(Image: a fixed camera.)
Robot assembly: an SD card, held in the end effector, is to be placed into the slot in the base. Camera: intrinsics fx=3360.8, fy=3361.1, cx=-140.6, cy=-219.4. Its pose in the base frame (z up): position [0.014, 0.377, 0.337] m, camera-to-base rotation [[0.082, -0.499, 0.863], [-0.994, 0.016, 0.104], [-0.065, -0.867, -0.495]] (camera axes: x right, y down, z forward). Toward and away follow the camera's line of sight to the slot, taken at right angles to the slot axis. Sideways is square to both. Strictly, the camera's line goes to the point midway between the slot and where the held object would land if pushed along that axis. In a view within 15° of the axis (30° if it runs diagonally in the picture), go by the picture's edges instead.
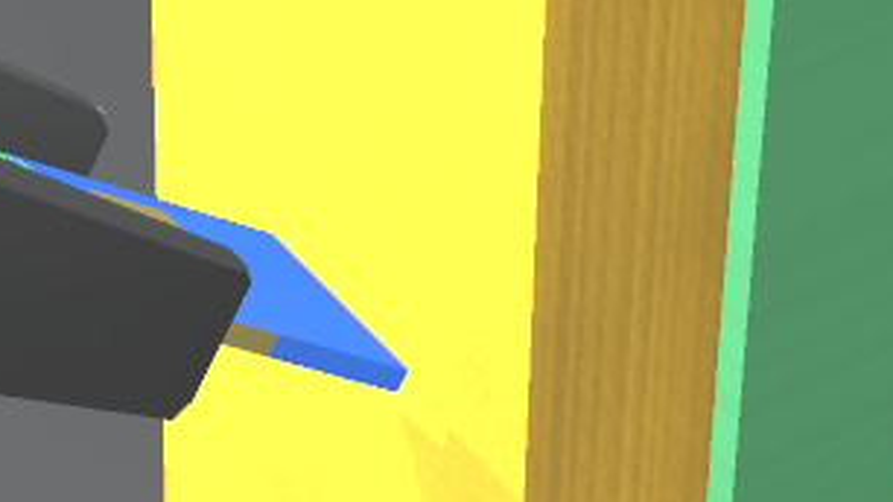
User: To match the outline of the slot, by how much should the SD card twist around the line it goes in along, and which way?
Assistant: Clockwise, 4°.
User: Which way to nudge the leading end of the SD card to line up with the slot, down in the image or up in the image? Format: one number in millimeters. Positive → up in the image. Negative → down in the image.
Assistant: -3.7
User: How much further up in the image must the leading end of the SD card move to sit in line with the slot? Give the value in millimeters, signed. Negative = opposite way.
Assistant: -3.7
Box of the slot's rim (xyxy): [266, 257, 445, 450]
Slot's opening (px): [352, 350]
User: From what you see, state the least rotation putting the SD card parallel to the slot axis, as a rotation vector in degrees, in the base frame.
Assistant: [-27, -18, 12]
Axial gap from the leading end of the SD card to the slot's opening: 10.0 mm
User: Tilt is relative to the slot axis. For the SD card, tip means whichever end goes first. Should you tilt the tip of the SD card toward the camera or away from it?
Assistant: toward
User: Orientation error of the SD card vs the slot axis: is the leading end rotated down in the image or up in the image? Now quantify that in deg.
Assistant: Down, 31°
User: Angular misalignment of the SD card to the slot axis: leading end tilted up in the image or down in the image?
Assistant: Down
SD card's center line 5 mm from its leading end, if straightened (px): [284, 332]
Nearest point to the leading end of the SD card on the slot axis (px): [260, 391]
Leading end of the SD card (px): [334, 310]
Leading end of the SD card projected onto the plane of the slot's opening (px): [430, 268]
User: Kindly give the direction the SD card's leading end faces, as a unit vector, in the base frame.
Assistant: [0.30, -0.79, -0.53]
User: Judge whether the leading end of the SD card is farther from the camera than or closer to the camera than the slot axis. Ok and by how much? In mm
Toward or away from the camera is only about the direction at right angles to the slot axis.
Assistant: Closer, 18.9 mm
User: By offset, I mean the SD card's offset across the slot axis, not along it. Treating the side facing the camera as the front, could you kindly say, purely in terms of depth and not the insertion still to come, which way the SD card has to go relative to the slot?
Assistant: Toward the back
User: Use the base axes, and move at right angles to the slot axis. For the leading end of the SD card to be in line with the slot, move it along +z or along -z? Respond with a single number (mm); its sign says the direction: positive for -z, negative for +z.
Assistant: 16.1
